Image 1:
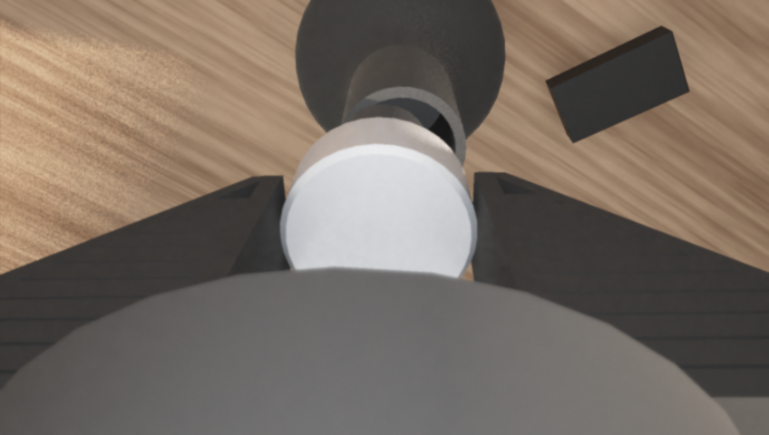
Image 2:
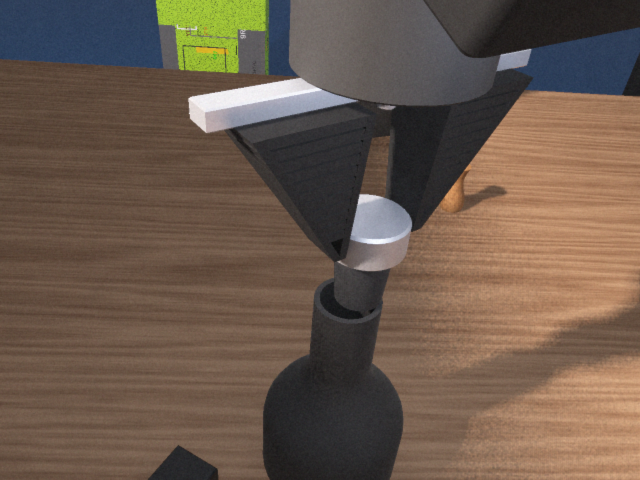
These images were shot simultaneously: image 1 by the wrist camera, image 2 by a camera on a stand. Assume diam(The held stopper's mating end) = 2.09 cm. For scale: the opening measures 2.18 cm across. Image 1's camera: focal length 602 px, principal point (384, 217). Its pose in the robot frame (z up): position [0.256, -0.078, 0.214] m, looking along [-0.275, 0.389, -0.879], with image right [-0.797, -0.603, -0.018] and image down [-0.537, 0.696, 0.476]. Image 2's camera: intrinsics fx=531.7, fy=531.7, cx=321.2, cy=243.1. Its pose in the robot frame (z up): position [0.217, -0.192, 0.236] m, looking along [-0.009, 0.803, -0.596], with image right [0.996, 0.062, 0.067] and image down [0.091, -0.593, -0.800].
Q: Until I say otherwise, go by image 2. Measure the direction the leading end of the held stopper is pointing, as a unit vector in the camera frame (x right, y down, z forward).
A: [-0.07, 0.80, 0.60]
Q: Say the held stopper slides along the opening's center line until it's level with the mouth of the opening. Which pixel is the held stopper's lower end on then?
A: (357, 296)
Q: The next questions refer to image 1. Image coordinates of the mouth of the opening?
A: (401, 150)
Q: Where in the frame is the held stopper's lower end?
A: (383, 148)
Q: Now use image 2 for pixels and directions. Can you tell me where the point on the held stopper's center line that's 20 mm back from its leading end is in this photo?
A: (363, 252)
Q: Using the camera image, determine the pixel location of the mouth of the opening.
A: (348, 298)
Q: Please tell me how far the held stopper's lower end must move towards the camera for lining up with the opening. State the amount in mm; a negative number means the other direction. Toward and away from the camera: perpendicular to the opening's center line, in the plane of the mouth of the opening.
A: +1.8
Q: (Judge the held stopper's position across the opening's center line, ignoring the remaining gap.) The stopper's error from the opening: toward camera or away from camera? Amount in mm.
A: Away from camera, 1.8 mm.
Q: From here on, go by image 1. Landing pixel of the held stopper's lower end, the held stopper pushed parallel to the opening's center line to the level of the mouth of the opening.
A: (383, 146)
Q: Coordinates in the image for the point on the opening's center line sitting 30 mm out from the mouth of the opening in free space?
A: (402, 221)
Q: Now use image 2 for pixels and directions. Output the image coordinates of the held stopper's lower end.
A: (357, 294)
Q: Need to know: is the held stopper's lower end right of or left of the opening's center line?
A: right
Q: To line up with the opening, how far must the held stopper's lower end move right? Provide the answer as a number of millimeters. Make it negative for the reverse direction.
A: -3.3
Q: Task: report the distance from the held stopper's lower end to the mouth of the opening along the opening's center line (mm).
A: 1.2 mm
